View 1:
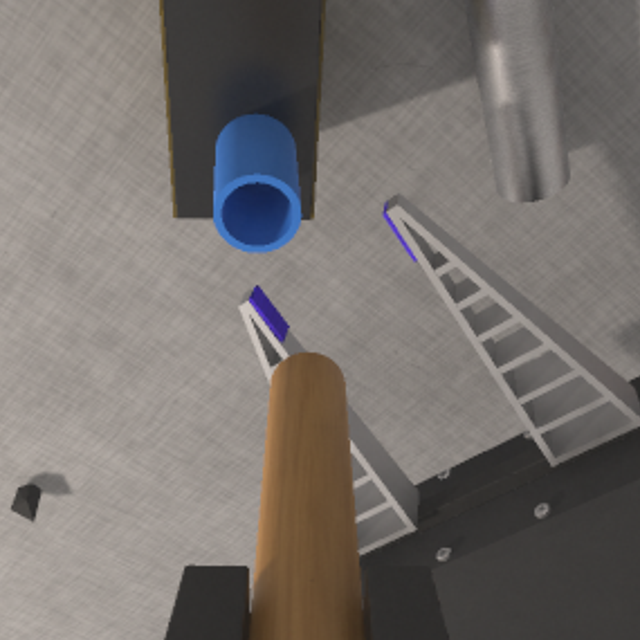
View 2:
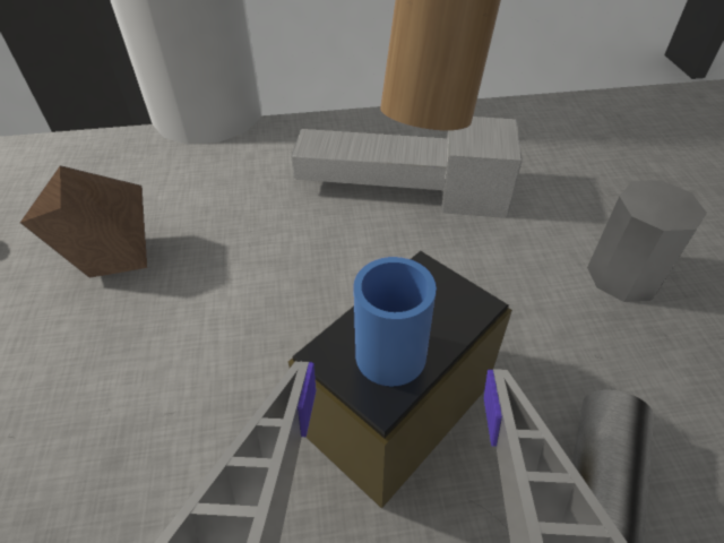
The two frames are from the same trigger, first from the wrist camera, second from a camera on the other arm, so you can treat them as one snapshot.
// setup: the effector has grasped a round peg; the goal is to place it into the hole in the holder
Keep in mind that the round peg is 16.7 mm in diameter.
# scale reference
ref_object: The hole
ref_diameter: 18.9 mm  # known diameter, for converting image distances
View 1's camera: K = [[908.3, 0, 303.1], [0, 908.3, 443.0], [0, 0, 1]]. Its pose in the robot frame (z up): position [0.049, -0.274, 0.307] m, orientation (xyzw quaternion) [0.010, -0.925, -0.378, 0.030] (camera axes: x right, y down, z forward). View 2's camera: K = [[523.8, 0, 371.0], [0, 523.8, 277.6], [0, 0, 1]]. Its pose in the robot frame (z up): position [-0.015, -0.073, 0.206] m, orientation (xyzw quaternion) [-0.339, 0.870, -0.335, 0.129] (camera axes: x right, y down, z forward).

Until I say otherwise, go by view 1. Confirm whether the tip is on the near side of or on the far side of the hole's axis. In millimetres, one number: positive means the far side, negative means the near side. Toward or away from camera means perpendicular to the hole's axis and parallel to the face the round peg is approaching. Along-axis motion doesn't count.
7.4
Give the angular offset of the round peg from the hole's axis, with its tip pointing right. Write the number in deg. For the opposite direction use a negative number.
2.6
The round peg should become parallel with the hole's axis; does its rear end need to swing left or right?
Right
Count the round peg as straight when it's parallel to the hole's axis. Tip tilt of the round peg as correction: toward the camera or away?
As correction, the tip should be tilted 15.0° toward the camera.
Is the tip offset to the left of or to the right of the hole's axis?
Right
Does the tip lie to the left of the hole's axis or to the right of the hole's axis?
Right
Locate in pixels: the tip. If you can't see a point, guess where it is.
[307, 386]
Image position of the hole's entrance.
[257, 215]
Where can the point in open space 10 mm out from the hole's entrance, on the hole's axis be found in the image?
[257, 235]
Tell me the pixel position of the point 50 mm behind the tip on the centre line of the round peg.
[307, 512]
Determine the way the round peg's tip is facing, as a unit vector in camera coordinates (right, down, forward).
[0.01, -0.49, 0.87]
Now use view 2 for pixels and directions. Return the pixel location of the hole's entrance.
[394, 286]
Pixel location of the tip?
[426, 114]
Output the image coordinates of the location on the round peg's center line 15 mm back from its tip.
[443, 23]
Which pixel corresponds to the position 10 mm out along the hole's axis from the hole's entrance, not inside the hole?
[395, 261]
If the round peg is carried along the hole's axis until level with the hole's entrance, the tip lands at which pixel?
[407, 320]
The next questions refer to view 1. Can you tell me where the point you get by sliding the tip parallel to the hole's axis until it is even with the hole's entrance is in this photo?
[296, 237]
